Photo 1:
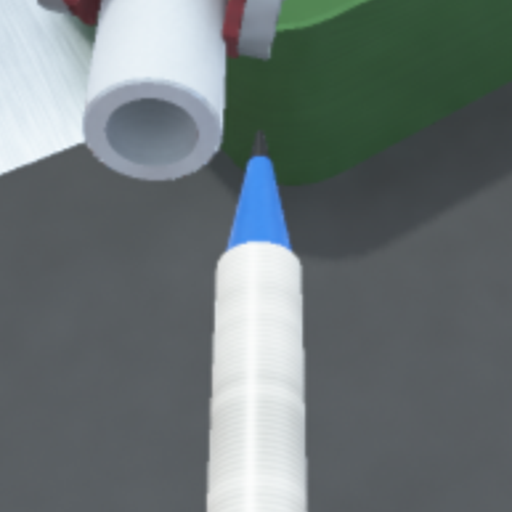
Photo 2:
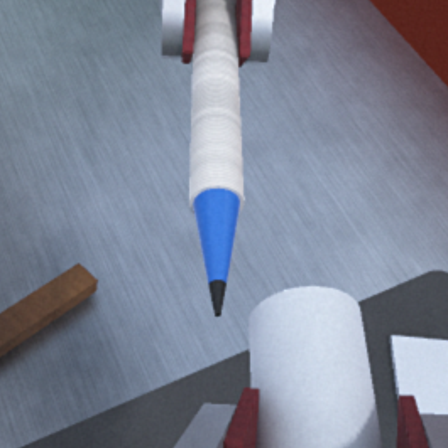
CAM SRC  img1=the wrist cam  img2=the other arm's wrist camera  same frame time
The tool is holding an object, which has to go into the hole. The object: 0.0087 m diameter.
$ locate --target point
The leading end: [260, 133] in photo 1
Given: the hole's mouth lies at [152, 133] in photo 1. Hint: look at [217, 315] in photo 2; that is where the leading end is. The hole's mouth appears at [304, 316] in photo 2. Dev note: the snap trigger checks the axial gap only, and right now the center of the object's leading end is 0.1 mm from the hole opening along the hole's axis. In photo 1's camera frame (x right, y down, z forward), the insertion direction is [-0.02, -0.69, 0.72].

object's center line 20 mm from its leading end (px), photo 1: [259, 265]
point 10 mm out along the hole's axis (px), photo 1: [145, 195]
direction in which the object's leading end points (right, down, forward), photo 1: [-0.02, -0.69, 0.72]
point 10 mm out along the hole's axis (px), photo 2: [299, 260]
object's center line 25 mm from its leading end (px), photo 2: [216, 183]
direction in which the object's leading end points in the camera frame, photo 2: [0.12, 0.69, -0.72]
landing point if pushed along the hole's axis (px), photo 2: [217, 316]
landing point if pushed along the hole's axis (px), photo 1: [260, 132]
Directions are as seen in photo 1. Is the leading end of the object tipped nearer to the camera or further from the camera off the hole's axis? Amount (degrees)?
0 degrees
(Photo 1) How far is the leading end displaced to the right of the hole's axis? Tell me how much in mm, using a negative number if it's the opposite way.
+12
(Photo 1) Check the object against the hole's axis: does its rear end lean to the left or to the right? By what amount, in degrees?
0 degrees
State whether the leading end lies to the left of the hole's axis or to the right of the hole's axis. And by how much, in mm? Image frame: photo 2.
12 mm left
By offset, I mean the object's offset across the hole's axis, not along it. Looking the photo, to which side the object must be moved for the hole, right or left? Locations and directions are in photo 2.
Right
